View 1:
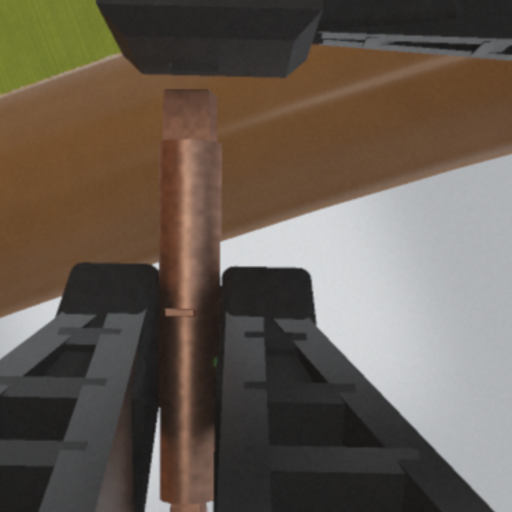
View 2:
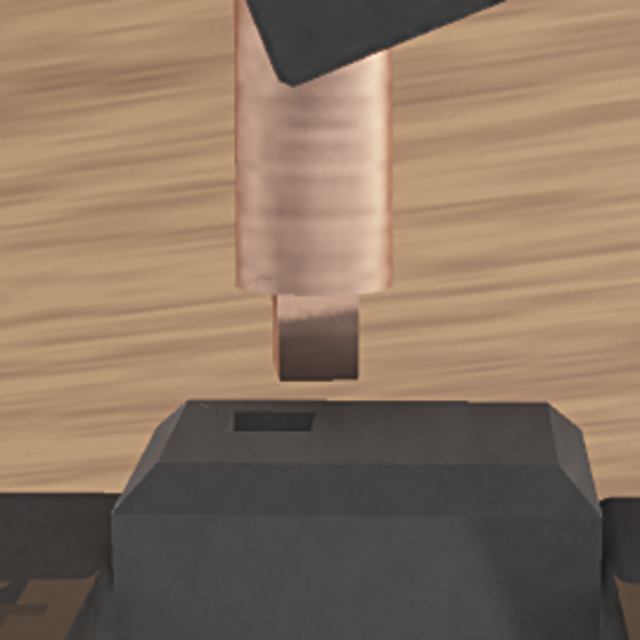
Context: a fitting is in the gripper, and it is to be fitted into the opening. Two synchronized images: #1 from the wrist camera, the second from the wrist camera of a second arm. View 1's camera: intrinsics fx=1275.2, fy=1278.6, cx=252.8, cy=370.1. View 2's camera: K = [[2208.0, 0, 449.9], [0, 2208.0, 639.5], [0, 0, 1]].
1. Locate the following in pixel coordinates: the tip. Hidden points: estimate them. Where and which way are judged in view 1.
(190, 92)
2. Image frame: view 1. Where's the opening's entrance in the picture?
(194, 67)
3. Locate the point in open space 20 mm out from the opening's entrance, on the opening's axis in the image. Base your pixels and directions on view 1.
(190, 271)
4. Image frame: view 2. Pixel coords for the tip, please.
(315, 372)
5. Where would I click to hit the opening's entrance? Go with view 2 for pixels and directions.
(271, 421)
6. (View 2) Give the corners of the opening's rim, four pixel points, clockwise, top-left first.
(233, 411), (315, 412), (311, 432), (225, 431)
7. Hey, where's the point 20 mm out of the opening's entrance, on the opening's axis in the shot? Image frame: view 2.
(264, 57)
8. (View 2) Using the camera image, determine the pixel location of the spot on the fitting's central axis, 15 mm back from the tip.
(314, 99)
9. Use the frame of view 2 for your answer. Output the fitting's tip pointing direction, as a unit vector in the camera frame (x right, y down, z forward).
[-0.02, 0.94, 0.34]
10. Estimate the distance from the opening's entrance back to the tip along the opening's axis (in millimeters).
2.8 mm
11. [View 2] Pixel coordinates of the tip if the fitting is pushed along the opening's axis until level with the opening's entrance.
(315, 421)
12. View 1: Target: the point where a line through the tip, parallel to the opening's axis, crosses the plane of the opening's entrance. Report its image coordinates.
(191, 63)
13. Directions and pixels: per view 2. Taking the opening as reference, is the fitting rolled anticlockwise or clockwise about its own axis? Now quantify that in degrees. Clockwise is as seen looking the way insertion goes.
anticlockwise, 8.4°
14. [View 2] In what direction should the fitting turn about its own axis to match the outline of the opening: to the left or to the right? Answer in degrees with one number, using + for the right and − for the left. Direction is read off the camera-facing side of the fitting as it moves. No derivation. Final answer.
-8.4
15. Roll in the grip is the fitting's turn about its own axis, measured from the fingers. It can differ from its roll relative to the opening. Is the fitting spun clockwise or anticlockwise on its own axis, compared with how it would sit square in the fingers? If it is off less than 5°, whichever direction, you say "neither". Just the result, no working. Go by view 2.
anticlockwise
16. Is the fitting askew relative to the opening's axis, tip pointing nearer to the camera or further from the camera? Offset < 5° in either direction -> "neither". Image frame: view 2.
neither
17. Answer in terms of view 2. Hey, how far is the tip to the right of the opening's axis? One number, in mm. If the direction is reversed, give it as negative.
2.5
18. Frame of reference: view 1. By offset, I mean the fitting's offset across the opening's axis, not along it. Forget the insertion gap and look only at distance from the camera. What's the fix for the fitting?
Move it away from the camera.
